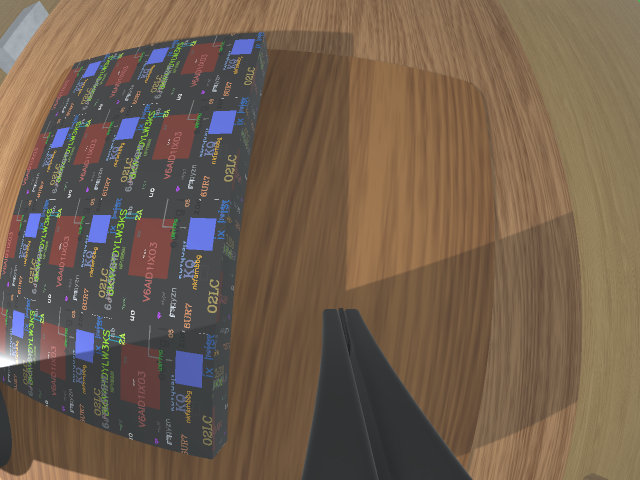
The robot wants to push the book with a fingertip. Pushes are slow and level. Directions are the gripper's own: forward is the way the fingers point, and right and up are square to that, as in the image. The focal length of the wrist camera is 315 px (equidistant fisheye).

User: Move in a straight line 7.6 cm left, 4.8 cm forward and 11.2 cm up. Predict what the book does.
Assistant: It slides, and turns counterclockwise by about 20° (seen from above).

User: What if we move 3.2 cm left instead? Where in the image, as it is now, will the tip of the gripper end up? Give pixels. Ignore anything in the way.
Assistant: [260, 326]
